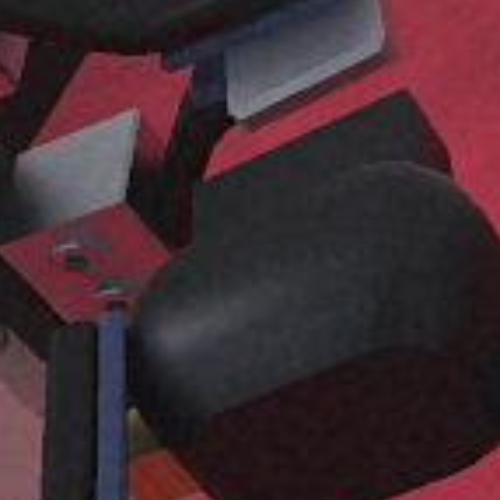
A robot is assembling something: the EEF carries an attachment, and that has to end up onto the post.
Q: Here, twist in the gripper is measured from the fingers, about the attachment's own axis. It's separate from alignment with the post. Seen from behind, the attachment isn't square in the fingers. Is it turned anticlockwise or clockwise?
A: anticlockwise
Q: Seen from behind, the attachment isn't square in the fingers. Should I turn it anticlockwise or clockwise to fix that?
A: clockwise
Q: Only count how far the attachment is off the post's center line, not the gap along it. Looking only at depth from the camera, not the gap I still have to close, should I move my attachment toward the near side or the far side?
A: Toward the near side.
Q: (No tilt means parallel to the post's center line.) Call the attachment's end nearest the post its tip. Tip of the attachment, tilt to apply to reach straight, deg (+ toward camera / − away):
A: 2°
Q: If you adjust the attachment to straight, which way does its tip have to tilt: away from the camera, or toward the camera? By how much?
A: Toward the camera, 2 degrees
